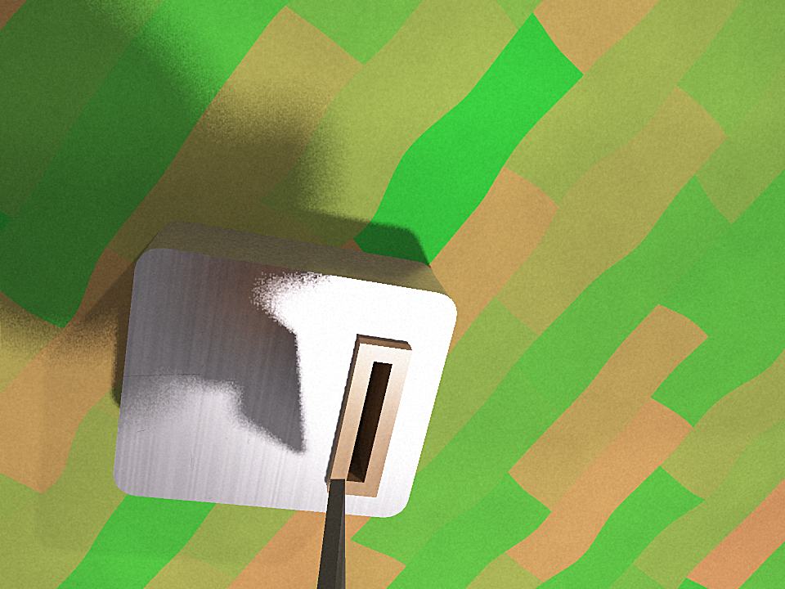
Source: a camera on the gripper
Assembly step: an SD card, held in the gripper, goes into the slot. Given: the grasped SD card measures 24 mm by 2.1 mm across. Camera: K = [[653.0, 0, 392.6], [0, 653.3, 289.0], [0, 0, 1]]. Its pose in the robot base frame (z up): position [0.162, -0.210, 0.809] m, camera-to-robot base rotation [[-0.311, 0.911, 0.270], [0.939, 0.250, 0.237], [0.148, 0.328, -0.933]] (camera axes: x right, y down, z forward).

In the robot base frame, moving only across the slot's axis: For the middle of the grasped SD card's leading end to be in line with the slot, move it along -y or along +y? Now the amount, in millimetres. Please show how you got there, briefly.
Move right ≈ 8.0 mm, along [-0.42, 0.91, 0.00]
Move farther from the camera ≈ -3.7 mm, along [0.91, 0.42, 0.00]
y: 8.0 × 0.91 + -3.7 × 0.42 = 5.7 mm
Answer: +y, 5.7 mm

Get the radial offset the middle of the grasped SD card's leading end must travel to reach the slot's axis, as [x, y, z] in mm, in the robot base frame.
[-6.7, 5.7, 0.0]

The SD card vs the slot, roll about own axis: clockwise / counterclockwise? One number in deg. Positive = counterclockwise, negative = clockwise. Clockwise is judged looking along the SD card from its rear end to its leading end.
11

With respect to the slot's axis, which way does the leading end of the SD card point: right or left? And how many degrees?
right, 9°

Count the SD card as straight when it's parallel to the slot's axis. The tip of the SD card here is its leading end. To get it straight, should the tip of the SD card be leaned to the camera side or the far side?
Lean it 4° to the far side.

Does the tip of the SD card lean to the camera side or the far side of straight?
It leans to the camera side, by 4°.

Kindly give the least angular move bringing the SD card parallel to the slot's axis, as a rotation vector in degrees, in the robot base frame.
[-6, -7, 0]

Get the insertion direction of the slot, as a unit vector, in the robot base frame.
[0.00, 0.00, -1.00]

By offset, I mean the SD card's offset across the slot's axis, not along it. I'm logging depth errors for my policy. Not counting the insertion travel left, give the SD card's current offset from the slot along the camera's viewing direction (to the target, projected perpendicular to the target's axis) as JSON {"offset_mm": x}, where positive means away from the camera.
{"offset_mm": 3.7}

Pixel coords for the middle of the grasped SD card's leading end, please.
x=338, y=541

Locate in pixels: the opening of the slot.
x=368, y=424

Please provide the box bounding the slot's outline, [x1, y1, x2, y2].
[346, 361, 392, 482]

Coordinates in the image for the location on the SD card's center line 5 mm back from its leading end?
x=335, y=567

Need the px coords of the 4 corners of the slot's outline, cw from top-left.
x=373, y=361, x=392, y=363, x=364, y=482, x=346, y=480

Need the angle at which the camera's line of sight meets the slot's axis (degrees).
31°

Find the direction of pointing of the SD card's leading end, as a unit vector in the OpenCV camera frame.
[-0.01, -0.41, 0.91]

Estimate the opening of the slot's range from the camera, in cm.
12.4 cm

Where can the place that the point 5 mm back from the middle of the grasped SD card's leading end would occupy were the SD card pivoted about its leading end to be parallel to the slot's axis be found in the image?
x=340, y=565

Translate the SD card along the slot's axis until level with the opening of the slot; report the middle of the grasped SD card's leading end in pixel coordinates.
x=328, y=448

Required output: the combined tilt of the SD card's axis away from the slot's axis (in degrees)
9°
